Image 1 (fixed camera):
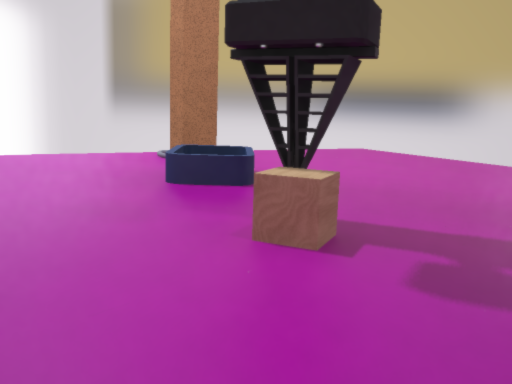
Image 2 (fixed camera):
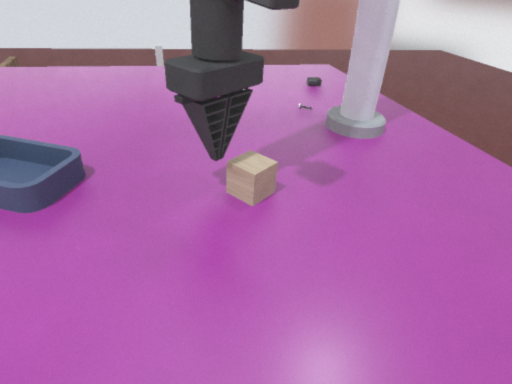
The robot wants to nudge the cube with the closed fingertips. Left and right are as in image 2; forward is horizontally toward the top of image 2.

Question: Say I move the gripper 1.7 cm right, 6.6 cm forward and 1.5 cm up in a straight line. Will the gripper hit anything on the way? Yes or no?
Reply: No
